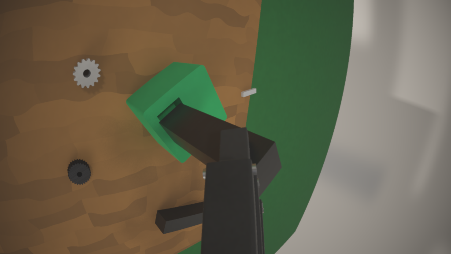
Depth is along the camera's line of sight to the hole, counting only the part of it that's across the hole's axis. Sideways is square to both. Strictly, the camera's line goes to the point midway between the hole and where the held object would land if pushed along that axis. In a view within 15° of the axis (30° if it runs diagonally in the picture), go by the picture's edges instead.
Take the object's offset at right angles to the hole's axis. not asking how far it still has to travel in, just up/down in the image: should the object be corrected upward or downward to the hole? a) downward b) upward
b
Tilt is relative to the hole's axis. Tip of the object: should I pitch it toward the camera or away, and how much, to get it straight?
Toward, 2.2°
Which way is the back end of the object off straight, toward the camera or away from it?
Toward the camera, by 2.2°.
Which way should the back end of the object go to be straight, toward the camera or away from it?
Away from the camera, by 2.2°.
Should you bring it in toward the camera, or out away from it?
In toward the camera
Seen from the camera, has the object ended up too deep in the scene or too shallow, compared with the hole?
Too deep
